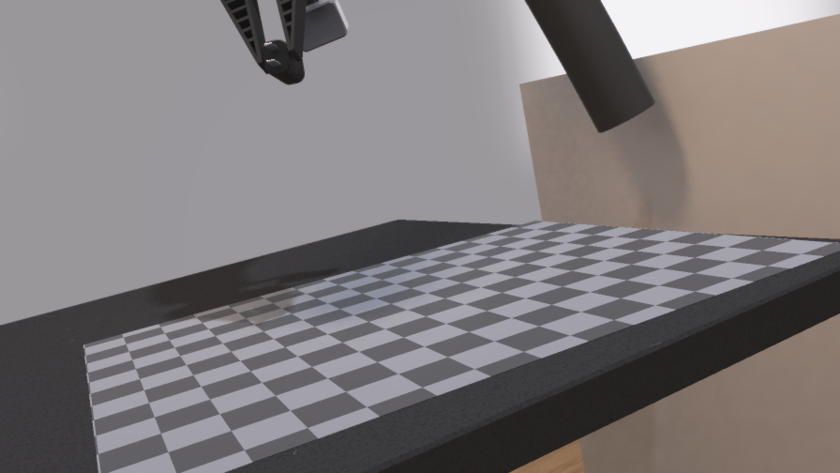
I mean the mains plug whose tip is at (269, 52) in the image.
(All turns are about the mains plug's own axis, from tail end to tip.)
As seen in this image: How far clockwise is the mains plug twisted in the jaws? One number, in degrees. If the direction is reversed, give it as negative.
9
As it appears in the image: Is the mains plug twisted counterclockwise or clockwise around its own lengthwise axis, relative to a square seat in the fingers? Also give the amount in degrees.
clockwise, 9 deg
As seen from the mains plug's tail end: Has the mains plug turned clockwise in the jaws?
no
